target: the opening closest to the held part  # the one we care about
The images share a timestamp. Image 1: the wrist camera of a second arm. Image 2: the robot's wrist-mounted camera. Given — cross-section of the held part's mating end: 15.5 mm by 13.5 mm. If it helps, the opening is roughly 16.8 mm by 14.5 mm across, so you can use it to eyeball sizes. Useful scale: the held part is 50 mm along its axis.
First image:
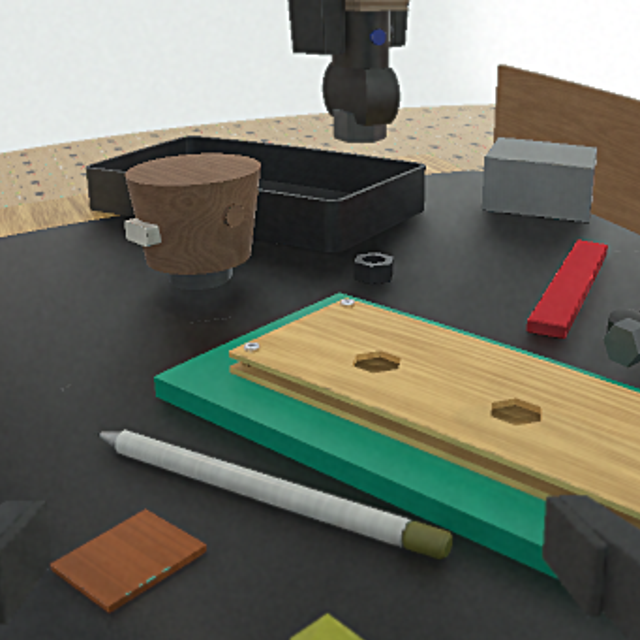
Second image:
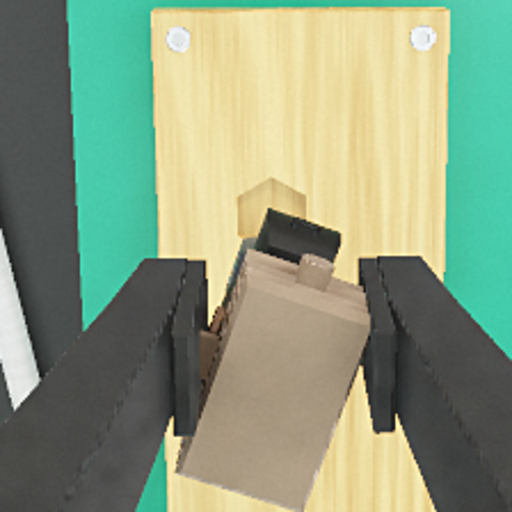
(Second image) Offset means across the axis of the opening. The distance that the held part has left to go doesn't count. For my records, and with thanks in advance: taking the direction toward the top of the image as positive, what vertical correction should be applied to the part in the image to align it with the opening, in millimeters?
-8.1 mm

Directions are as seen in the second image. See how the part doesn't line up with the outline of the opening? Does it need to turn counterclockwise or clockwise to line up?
counterclockwise

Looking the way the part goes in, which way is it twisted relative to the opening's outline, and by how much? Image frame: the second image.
Clockwise, 20°

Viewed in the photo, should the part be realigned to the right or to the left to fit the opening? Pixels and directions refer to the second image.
Left

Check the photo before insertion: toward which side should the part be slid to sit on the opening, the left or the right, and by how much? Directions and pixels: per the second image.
The left, 1.1 mm
